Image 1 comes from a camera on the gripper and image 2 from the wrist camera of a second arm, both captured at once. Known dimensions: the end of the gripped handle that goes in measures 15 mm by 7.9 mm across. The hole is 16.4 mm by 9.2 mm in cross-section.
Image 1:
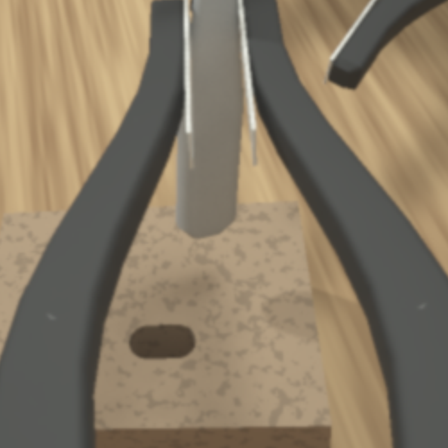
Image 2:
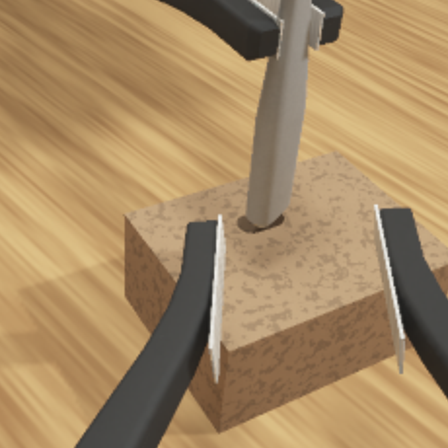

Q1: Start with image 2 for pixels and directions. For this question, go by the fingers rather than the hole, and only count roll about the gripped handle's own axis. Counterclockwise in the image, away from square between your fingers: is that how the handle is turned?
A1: Yes
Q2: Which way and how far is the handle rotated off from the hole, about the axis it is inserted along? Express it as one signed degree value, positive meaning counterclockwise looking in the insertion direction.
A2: +19°
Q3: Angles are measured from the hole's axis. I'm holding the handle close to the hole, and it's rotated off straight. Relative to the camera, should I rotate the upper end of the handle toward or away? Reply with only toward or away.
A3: away
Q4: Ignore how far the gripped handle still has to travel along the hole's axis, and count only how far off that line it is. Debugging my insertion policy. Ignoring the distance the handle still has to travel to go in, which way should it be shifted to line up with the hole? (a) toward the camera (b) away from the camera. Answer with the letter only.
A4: b
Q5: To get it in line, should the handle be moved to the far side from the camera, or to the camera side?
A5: To the far side from the camera, 21.6 mm.
